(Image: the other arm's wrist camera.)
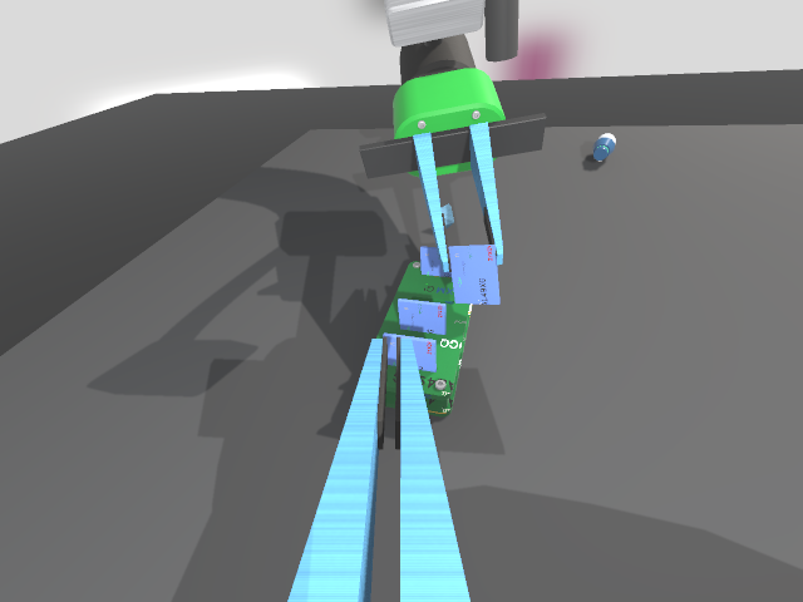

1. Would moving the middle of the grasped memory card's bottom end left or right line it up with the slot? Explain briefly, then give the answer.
Lower end at [477, 303], slot at [432, 300]
Gap along the axis ≈ 6.4 mm
Pushed straight in, it lands at [476, 312]
Its miss has a component of 44.4 px right
Scale that way ≈ 1.8 px/mm
Offset = 44.4 / 1.8 = 24.7 mm
Final answer: Left
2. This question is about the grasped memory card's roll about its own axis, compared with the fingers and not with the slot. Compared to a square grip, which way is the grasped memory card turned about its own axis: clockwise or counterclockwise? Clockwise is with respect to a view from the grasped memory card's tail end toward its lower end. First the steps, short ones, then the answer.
Across its lower end, its midline runs from [456, 302] to [499, 304]
Square in the fingers, that would run from [454, 306] to [500, 300]
So it's rolled about 23° clockwise
Final answer: Clockwise
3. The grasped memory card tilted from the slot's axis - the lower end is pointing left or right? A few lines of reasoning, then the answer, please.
Lower end at [477, 303]
30 mm back along its center line: [471, 249]
If it were straight, that would be at [480, 256]
The difference has a component of 8.3 px left
At about 2.05 px/mm, that's 8.3 / 2.05 = 4.0 mm
Its tail end leans asin(4.0 / 30) = 8° that way, so its lower end points right
Final answer: Right
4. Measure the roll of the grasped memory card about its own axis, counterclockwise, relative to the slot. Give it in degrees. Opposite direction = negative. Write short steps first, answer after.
Across its lower end, its midline runs from [456, 302] to [499, 304]
Matched to the slot, that would run from [455, 304] to [500, 302]
So it's rolled about 9° clockwise
Final answer: -9
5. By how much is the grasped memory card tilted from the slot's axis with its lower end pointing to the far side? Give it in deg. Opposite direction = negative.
-16
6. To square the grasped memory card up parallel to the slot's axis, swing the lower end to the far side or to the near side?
Far side
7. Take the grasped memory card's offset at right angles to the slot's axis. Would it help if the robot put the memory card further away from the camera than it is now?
Yes
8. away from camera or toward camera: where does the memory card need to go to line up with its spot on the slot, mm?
away from camera, 9.8 mm
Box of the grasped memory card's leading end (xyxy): [455, 301, 500, 305]
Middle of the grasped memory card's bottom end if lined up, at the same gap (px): [432, 291]
